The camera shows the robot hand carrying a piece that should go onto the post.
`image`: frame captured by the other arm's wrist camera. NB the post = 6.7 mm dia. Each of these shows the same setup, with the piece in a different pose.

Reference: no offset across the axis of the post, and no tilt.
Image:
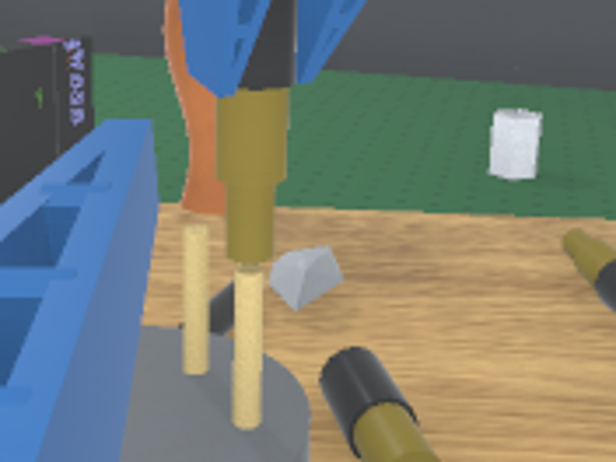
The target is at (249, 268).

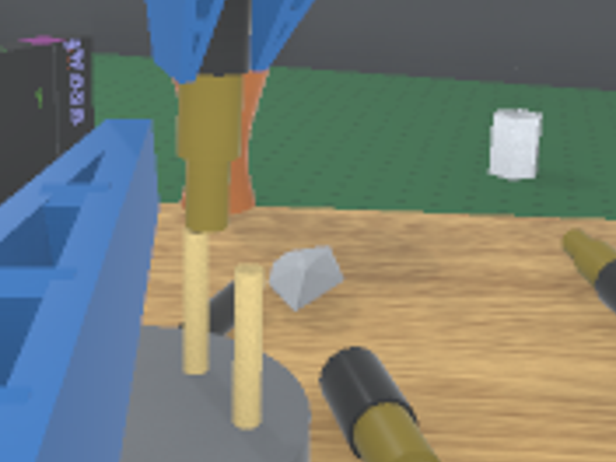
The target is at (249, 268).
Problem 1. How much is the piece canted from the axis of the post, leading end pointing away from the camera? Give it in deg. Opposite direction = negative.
-1
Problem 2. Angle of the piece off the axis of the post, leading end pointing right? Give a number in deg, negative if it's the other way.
-1
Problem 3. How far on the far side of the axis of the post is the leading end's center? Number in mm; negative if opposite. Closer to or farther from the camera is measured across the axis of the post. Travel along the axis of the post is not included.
+26.8
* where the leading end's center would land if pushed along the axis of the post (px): (206, 228)
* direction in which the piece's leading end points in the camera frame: [-0.05, 0.97, 0.23]
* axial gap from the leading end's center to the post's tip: 0.6 mm

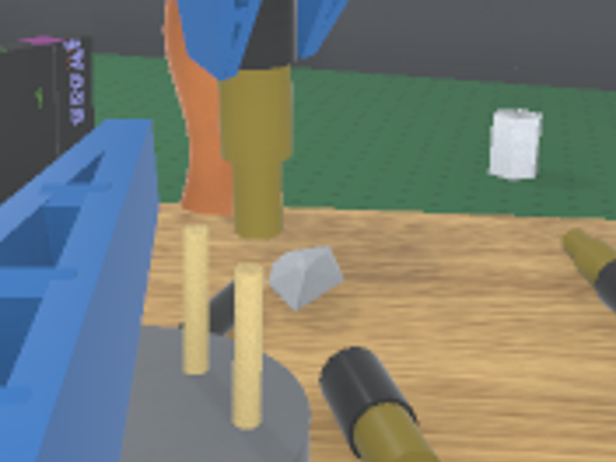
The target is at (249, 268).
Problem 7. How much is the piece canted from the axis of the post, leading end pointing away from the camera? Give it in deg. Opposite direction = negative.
+5
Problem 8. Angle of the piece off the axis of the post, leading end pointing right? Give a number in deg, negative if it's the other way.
+3
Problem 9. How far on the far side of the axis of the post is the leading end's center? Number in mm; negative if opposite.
+1.5
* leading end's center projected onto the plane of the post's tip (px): (258, 266)
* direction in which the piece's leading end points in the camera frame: [0.02, 0.94, 0.34]
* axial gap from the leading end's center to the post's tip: 9.0 mm

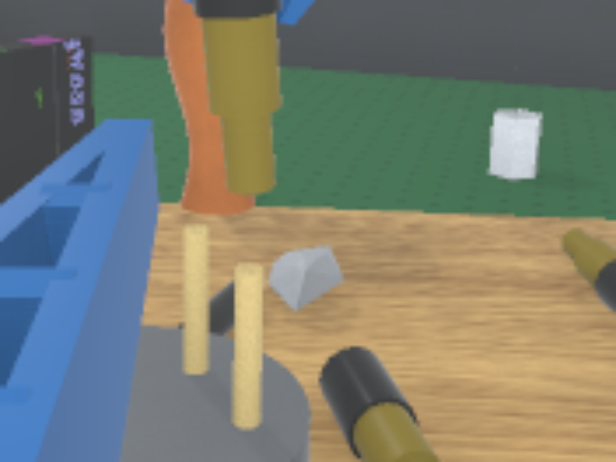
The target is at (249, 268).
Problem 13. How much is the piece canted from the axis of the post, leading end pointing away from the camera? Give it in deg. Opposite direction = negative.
+5
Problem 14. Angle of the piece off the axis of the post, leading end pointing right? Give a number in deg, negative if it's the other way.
+5
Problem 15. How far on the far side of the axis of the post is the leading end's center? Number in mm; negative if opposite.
+1.9
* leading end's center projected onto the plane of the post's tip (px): (249, 265)
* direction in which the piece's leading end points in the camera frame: [0.06, 0.94, 0.33]
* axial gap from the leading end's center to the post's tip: 19.4 mm

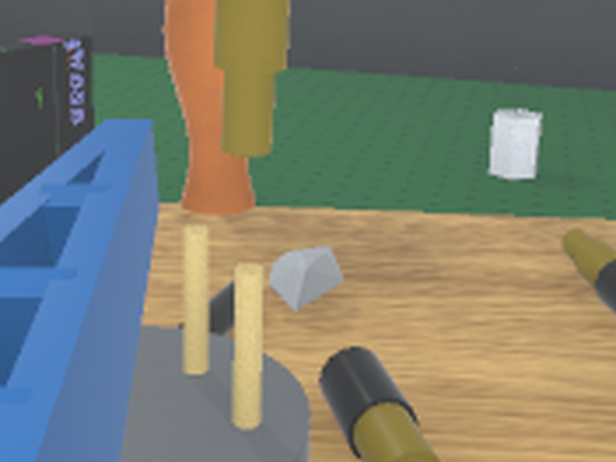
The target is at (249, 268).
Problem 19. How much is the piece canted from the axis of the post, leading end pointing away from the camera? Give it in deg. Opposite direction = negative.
-1
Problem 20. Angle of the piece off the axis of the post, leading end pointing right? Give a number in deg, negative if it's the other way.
-1
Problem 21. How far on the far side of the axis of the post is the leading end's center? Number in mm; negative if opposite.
-1.7
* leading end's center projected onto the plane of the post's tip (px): (244, 271)
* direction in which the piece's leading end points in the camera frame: [-0.05, 0.97, 0.23]
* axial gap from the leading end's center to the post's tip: 28.7 mm

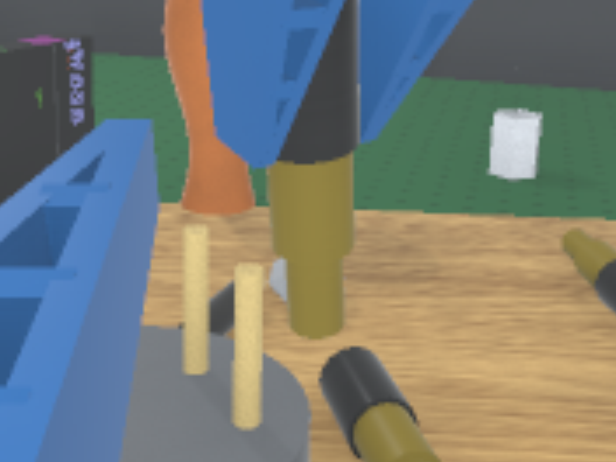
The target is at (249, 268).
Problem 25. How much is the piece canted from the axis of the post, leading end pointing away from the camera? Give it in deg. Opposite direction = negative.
+11
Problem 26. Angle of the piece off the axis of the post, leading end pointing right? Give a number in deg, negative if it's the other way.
+4
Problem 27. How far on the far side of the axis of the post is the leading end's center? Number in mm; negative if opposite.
-30.0
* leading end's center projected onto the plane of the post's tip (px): (316, 328)
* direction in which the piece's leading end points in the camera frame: [0.05, 0.90, 0.43]
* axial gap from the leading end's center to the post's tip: 1.2 mm

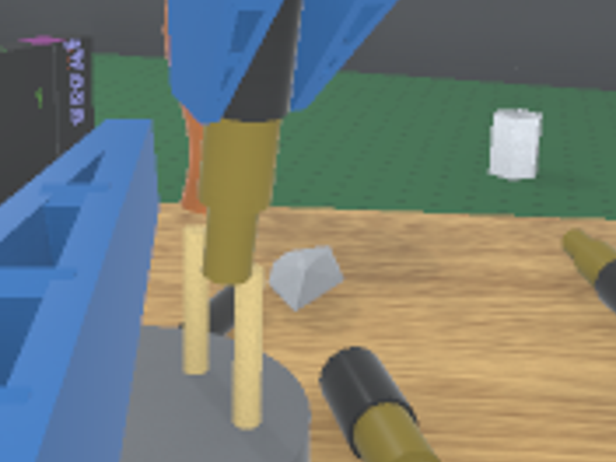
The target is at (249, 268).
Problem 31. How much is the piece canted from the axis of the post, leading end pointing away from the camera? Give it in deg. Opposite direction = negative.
+9
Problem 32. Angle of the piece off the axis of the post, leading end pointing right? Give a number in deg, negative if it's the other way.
-5
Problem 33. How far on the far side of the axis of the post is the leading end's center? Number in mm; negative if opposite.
-6.4
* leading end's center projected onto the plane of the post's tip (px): (226, 279)
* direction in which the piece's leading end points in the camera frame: [-0.11, 0.91, 0.39]
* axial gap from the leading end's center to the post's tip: 1.7 mm

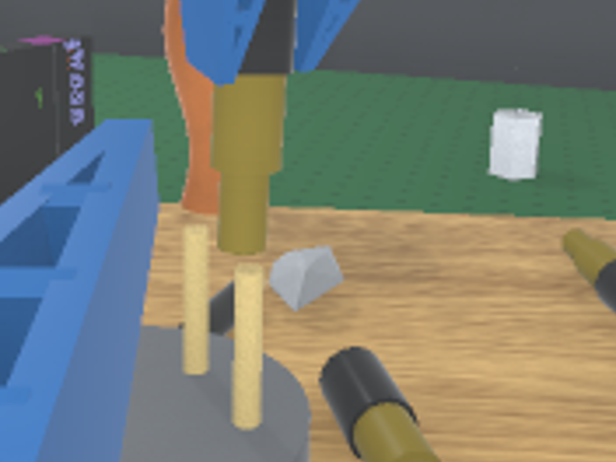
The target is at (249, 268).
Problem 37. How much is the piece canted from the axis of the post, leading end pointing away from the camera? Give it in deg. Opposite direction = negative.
-4
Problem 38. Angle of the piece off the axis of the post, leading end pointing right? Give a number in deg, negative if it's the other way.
-2
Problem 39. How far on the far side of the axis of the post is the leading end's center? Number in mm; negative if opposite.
-2.1
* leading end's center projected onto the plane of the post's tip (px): (241, 272)
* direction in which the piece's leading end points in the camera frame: [-0.06, 0.98, 0.18]
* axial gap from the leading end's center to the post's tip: 5.9 mm
